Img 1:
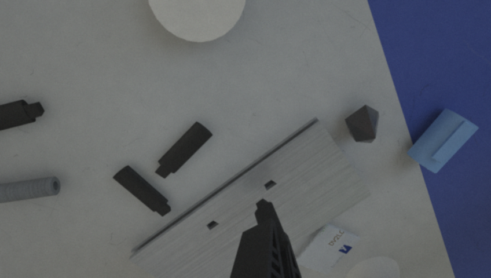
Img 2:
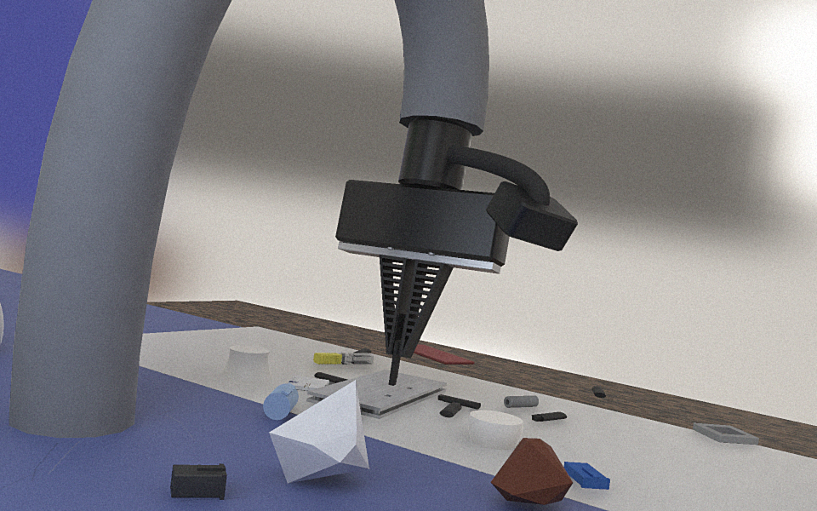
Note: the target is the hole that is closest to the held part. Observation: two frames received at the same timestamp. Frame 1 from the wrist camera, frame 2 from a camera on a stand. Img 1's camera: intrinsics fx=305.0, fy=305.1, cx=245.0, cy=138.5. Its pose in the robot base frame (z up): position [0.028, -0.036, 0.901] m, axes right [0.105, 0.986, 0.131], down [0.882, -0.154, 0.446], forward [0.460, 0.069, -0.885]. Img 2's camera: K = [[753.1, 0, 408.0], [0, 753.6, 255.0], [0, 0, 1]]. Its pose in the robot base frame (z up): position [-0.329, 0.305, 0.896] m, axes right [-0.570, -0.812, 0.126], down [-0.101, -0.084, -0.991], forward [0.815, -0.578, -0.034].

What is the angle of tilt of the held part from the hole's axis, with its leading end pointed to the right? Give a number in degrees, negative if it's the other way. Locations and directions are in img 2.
-1
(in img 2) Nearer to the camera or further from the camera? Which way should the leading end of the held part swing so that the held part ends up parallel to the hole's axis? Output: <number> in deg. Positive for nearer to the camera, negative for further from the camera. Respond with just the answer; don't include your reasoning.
5
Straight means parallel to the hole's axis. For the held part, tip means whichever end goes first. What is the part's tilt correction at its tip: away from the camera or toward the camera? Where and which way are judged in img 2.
The tip needs 5° toward the camera.
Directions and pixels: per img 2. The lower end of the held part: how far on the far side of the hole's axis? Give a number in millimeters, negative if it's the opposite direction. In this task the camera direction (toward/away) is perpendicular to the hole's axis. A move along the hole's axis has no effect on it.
7.9
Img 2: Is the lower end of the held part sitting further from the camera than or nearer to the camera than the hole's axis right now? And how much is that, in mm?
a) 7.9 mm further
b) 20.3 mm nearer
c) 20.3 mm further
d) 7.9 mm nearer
a
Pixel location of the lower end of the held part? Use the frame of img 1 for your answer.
(261, 203)
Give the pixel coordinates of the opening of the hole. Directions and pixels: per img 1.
(269, 184)
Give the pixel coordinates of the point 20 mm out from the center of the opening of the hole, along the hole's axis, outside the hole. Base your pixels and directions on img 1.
(278, 209)
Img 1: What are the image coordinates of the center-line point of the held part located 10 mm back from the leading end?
(265, 214)
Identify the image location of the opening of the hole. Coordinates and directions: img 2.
(388, 395)
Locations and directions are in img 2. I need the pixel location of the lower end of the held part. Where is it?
(392, 384)
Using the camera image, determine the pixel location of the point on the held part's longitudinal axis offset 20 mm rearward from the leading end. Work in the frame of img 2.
(396, 358)
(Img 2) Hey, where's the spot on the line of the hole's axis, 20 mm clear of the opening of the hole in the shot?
(391, 369)
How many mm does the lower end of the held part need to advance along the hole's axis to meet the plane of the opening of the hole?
6.9 mm
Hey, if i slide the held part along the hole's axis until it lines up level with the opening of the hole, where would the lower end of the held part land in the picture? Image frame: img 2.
(391, 393)
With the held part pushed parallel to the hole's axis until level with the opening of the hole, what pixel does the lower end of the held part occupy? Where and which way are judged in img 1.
(259, 194)
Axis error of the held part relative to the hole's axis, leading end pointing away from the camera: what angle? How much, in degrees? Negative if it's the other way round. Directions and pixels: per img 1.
4
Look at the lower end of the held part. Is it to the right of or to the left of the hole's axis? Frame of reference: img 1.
left
